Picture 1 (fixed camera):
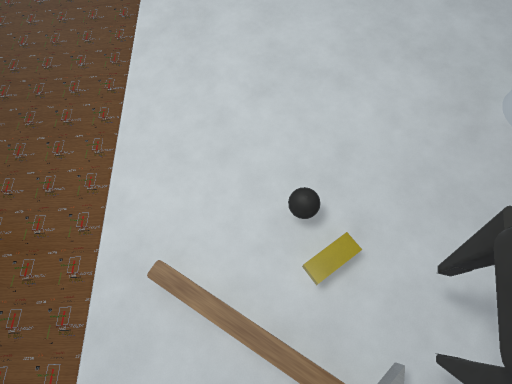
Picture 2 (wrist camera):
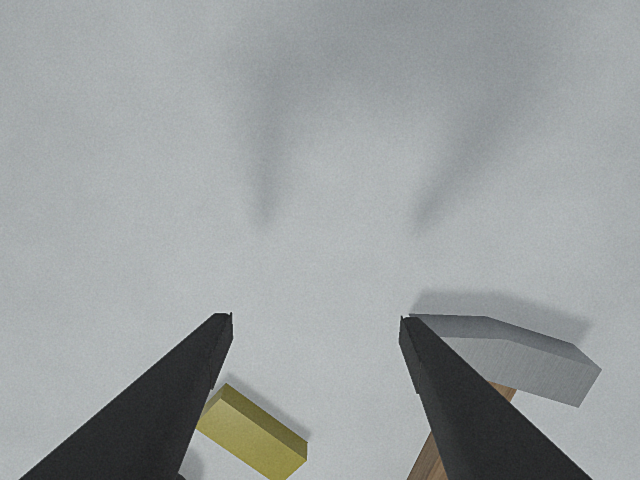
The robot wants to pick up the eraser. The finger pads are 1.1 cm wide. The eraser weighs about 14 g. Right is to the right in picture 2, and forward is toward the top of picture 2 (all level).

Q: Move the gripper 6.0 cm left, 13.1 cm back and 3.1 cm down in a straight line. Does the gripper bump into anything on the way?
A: Yes
